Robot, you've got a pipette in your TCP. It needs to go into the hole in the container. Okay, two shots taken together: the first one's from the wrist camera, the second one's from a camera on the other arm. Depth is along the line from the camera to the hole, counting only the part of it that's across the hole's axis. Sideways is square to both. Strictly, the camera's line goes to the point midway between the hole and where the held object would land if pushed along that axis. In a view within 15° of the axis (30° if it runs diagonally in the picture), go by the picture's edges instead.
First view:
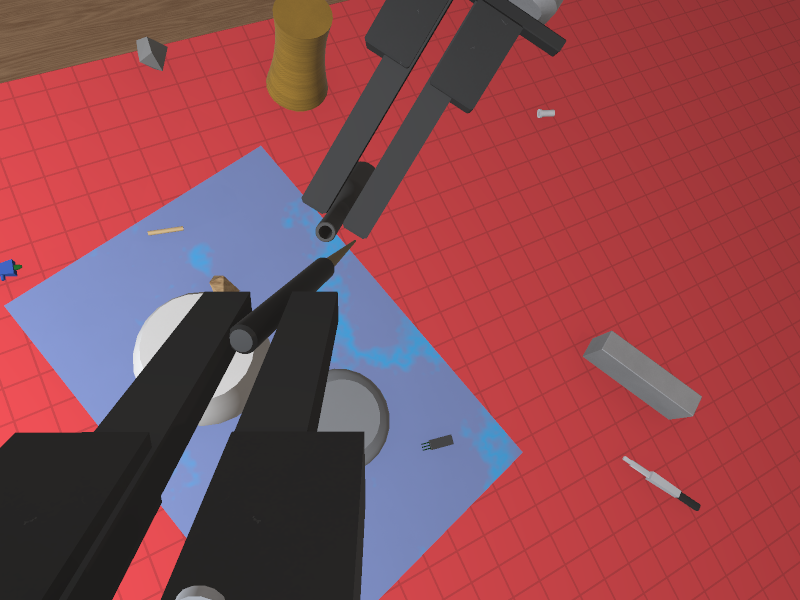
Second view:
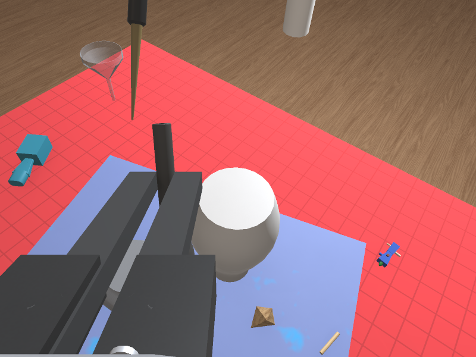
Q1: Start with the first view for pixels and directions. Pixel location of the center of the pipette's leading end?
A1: [354, 240]
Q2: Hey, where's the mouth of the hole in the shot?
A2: [325, 232]
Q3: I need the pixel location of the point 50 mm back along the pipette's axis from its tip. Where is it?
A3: [318, 272]
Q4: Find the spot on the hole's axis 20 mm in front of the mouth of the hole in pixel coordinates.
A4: [317, 244]
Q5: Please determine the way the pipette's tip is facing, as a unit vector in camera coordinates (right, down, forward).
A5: [0.20, -0.32, 0.93]
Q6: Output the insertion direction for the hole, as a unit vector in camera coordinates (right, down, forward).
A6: [0.06, -0.36, 0.93]
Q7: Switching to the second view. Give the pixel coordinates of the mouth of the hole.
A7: [161, 123]
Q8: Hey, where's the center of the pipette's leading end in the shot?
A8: [132, 119]
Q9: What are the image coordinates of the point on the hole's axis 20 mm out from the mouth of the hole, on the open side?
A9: [158, 81]
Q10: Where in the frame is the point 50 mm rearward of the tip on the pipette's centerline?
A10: [137, 9]
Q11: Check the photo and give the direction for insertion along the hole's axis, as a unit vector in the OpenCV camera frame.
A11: [0.04, 0.98, 0.20]
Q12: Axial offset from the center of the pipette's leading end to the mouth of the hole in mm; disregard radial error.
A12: 2 mm
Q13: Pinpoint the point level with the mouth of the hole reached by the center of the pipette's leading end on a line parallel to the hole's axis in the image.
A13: [132, 124]
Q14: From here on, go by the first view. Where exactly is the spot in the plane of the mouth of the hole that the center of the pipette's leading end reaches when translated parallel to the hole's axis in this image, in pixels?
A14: [355, 239]
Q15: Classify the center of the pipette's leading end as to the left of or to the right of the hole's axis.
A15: Right
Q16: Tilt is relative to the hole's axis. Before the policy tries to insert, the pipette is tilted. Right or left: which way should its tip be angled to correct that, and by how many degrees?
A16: Left, 7.7 degrees
